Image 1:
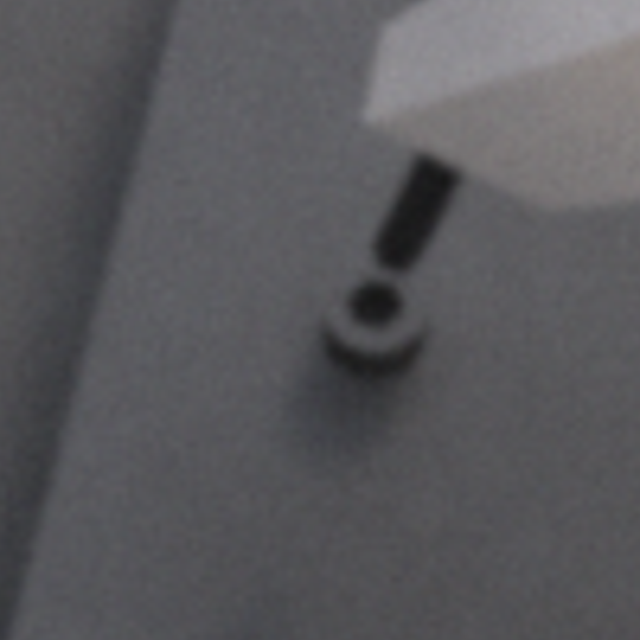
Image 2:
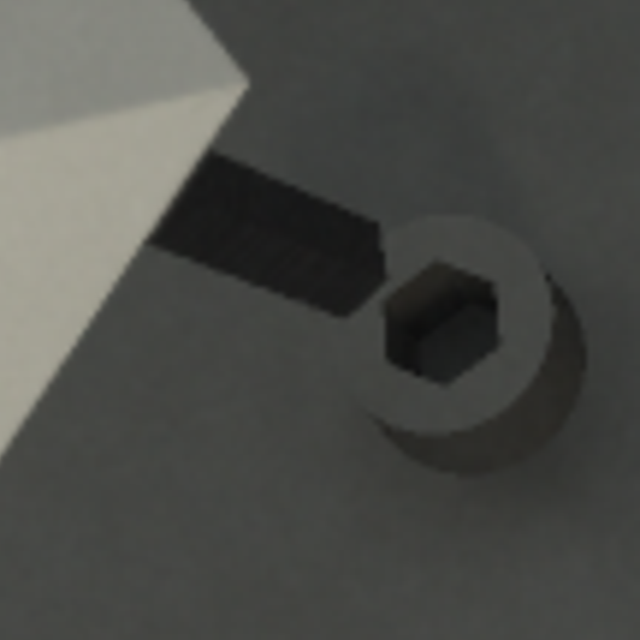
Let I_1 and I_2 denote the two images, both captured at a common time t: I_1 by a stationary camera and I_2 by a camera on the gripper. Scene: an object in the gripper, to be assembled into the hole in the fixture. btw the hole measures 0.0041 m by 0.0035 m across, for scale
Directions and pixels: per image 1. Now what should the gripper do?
Swing the object's upper end 12° left, pivoting on its tip. Move the object 1.2 mm left. Then slide it straight in.
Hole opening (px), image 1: (375, 304)
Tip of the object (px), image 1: (395, 254)
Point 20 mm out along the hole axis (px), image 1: (381, 159)
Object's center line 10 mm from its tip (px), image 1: (431, 184)
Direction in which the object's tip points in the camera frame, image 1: [-0.24, 0.54, 0.81]
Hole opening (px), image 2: (440, 323)
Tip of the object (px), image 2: (341, 264)
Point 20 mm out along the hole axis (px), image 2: (247, 83)
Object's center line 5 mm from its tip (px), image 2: (267, 234)
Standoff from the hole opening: 7.5 mm
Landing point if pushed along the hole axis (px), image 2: (409, 346)
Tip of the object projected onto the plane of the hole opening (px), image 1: (392, 307)
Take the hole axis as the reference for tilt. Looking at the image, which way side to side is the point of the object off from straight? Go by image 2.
Right
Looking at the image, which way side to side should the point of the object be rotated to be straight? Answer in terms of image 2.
Left
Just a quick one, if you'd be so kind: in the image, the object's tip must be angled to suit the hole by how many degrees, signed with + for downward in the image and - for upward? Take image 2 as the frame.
+8°
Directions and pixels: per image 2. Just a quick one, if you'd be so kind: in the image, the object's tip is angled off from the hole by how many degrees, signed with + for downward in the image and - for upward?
-8°
